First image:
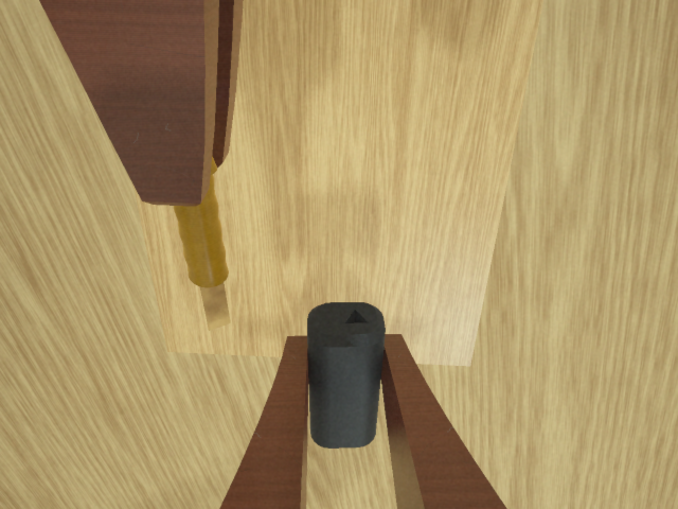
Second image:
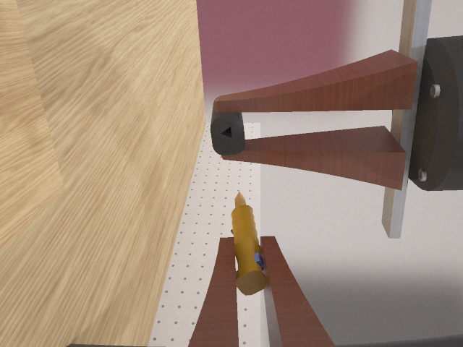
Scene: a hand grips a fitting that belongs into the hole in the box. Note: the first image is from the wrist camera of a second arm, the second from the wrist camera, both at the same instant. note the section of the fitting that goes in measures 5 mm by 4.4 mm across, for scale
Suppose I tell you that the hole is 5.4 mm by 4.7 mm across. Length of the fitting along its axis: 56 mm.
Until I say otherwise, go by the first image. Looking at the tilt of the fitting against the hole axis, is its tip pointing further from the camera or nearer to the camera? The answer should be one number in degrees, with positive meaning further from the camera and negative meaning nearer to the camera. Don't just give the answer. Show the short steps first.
Tip at [217, 323]
30 mm back along its center line: [196, 211]
If it were straight, that would be at [198, 208]
The difference has a component of 2.6 px nearer to the camera
At about 2.77 px/mm, that's 2.6 / 2.77 = 0.9 mm
Its tail end leans asin(0.9 / 30) = 2° that way, so its tip points further from the camera
Final answer: 2

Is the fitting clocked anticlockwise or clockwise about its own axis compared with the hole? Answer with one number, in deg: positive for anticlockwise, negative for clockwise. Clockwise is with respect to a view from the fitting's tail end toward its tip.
26

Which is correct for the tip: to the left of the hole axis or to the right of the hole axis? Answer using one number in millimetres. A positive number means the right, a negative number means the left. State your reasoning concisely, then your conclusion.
Tip at [217, 323], hole at [356, 317]
Gap along the axis ≈ 1.1 mm
Pushed straight in, it lands at [218, 326]
Its miss has a component of 137.8 px to the left
Scale that way ≈ 4.39 px/mm
Offset = 137.8 / 4.39 = 31.4 mm
Final answer: -31.4
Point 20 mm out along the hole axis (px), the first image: [359, 248]
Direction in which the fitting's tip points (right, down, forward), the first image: [-0.03, 0.80, 0.60]
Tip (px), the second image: [239, 196]
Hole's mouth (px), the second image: [227, 133]
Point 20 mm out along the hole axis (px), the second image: [228, 150]
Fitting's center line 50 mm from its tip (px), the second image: [249, 269]
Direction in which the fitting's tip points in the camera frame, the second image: [-0.06, -0.43, 0.90]
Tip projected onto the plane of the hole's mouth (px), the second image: [239, 194]
